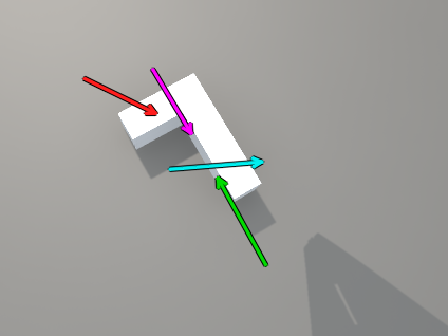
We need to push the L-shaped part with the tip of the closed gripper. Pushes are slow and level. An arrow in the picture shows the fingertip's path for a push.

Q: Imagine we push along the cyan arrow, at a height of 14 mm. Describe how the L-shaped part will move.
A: It slides, and turns counterclockwise by about 35° (seen from above).
